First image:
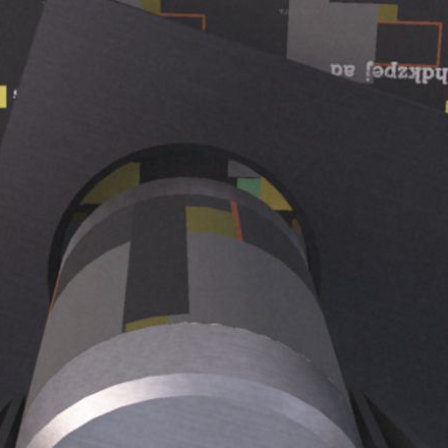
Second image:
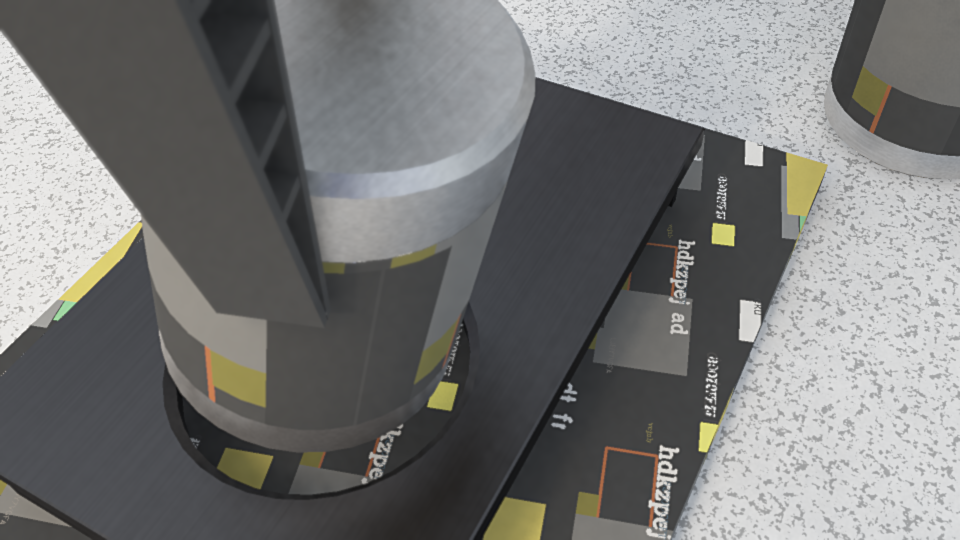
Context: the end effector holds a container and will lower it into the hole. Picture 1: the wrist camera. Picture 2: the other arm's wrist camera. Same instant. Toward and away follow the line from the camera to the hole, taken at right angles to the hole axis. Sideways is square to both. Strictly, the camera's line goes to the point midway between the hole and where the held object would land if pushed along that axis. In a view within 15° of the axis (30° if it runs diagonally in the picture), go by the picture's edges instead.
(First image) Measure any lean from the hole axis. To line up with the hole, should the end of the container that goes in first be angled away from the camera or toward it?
away
